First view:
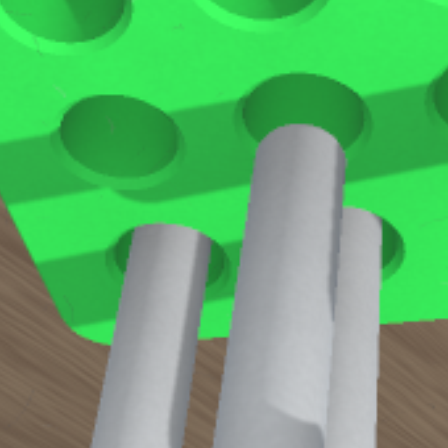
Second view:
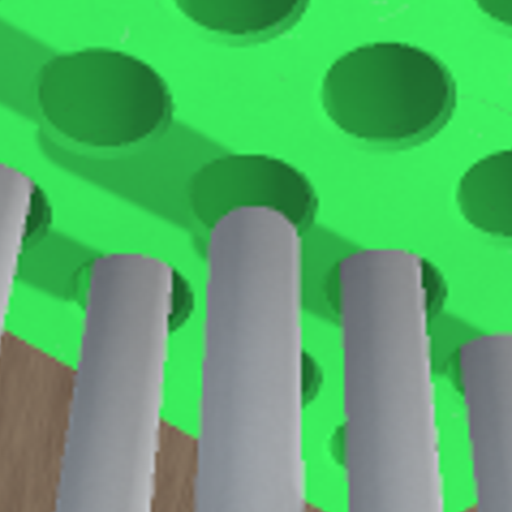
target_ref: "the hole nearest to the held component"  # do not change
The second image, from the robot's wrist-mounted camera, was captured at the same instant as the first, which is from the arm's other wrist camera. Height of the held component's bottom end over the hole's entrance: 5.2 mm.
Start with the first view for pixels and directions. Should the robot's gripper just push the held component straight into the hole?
Yes. It's lined up and straight, so slide it straight in.
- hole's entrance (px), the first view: x=302, y=123
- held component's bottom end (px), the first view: x=301, y=153
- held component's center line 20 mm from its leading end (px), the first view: x=285, y=299
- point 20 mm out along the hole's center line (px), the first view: x=290, y=265
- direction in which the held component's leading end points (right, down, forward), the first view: [0.07, -0.61, 0.79]
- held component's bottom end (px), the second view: x=254, y=235
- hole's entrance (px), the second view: x=249, y=204
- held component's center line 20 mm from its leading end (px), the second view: x=251, y=374
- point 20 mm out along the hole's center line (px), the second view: x=244, y=339
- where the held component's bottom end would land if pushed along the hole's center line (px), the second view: x=255, y=203
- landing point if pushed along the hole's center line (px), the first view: x=304, y=119
